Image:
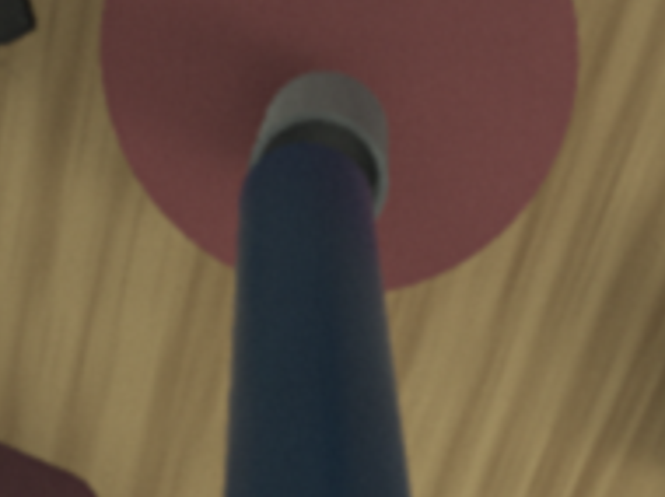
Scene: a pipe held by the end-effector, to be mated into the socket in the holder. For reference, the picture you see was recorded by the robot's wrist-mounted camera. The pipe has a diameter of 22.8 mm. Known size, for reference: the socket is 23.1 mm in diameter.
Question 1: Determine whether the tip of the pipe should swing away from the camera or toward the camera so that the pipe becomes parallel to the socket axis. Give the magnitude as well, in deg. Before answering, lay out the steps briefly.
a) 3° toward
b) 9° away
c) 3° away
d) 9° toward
If it were straight, the pipe would be seen about 18° from end-on
It's seen about 27° from end-on
Its rear end leans 27 - 18 = 9° away from the camera, so its tip points toward the camera
Answer: b

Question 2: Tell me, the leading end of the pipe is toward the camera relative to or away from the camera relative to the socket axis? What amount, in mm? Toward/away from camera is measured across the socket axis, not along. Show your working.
Tip at (305, 204), socket at (317, 182)
Gap along the axis ≈ 17.1 mm
Pushed straight in, it lands at (311, 176)
Its miss has a component of 4.3 px toward the camera
Scale that way ≈ 5.32 px/mm
Offset = 4.3 / 5.32 = 0.8 mm
Answer: Toward, 0.8 mm

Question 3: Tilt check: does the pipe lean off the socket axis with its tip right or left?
Left

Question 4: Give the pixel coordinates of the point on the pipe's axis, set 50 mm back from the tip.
(312, 370)

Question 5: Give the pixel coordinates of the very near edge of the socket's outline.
(329, 120)

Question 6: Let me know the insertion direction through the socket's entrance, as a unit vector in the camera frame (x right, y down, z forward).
[0.01, -0.47, 0.88]

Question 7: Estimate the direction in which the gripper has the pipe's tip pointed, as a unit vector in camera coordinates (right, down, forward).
[-0.06, -0.60, 0.79]

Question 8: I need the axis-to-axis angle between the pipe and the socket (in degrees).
10°
